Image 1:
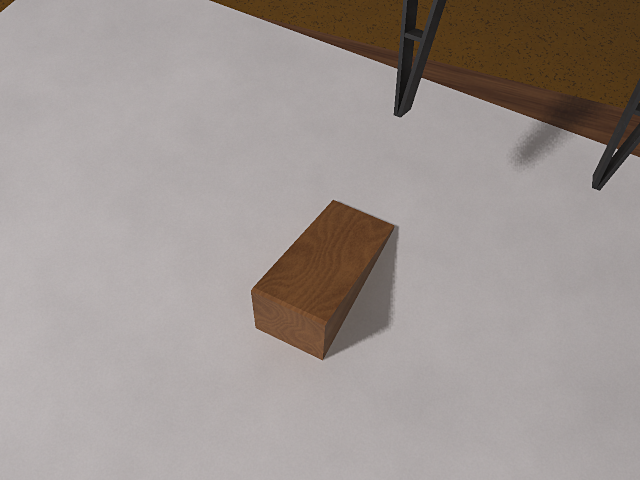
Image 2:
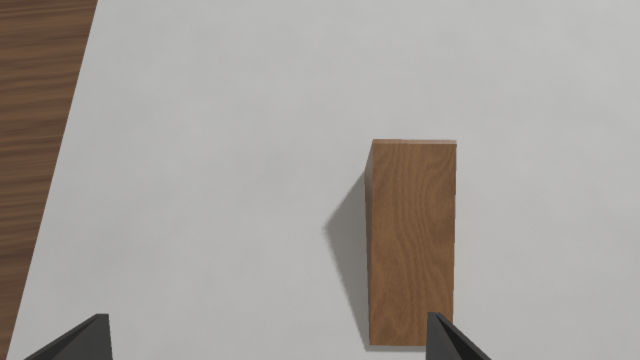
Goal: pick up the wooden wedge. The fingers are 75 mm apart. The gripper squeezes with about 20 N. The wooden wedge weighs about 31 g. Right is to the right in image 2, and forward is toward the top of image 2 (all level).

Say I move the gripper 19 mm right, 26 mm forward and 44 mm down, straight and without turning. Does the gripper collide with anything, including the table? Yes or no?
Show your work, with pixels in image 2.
Path of the gripper's tip: [269, 343] to [337, 263]
Height above the table: 82 mm to 38 mm
Nothing is in the way.
Answer: No

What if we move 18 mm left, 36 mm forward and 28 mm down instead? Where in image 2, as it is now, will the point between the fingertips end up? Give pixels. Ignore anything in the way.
[230, 226]

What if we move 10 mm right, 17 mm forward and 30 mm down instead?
[312, 284]

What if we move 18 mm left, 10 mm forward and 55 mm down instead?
[237, 310]

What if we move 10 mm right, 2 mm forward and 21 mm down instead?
[314, 333]

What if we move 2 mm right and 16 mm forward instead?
[278, 276]

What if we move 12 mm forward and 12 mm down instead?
[275, 296]

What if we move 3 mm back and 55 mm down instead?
[285, 349]
